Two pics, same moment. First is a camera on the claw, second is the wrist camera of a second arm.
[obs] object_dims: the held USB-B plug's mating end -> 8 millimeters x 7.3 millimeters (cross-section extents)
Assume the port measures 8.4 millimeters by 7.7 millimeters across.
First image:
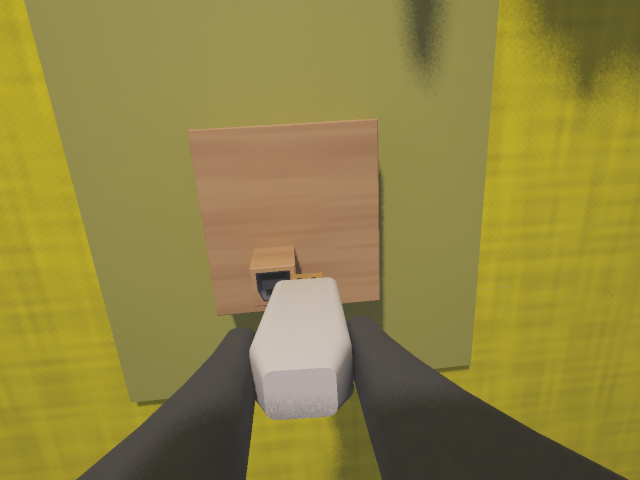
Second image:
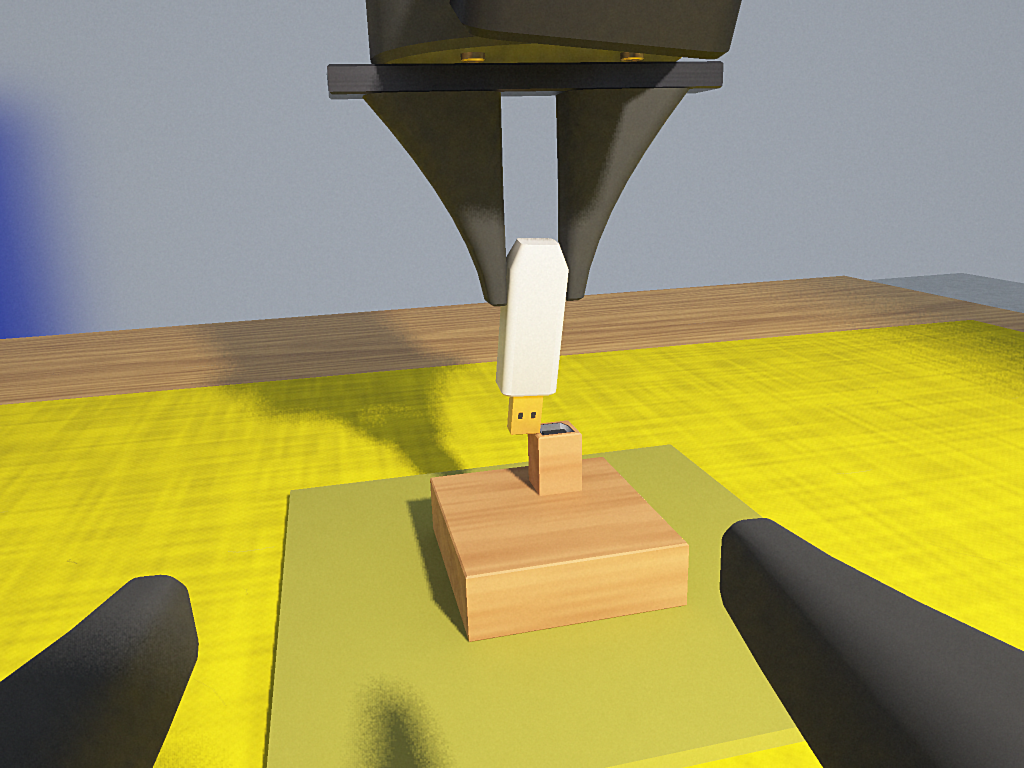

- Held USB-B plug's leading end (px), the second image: x=521, y=428
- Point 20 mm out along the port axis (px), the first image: x=271, y=324
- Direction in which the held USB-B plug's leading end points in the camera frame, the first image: [-0.02, -0.16, 0.99]
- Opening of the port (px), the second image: x=554, y=428
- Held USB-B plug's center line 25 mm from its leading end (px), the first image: x=305, y=320
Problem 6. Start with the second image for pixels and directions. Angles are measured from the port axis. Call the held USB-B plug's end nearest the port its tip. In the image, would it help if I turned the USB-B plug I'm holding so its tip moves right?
Yes
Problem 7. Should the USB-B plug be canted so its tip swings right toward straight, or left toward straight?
Right
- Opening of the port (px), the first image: x=274, y=286
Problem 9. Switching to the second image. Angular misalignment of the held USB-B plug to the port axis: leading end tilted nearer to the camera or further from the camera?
Further
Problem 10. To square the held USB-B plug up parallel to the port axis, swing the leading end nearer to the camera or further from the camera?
Nearer
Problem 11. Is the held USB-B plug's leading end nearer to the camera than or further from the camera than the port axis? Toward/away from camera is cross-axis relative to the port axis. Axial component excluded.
Nearer
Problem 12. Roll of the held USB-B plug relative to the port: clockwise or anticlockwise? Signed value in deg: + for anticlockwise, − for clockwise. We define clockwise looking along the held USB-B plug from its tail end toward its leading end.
0
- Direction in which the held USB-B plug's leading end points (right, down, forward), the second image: [-0.07, 0.91, 0.41]
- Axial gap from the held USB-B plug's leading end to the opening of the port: 0.9 mm
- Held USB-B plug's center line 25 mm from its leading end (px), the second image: x=529, y=342
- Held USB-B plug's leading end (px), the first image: x=307, y=286
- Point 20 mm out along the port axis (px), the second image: x=553, y=357
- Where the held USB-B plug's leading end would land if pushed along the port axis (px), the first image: x=307, y=285
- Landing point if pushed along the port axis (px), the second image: x=522, y=431
